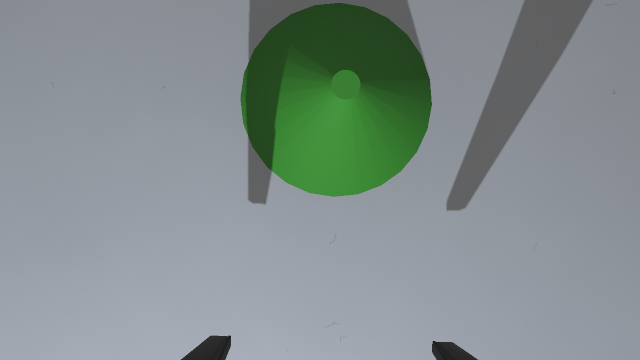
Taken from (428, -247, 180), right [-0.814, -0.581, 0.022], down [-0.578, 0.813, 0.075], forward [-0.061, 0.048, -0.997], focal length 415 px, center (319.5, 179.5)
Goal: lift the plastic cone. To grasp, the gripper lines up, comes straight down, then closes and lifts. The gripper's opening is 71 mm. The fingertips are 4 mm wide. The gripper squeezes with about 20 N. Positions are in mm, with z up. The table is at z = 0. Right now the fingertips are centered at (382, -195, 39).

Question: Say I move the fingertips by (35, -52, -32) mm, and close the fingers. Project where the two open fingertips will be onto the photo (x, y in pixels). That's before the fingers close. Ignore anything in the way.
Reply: (248, 159) and (418, 165)

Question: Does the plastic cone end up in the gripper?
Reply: No.

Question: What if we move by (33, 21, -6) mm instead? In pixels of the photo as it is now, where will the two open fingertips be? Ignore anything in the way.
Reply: (125, 327) and (320, 332)

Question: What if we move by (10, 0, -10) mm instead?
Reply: (213, 312) and (402, 318)

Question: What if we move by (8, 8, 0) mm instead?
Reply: (198, 347) and (399, 352)
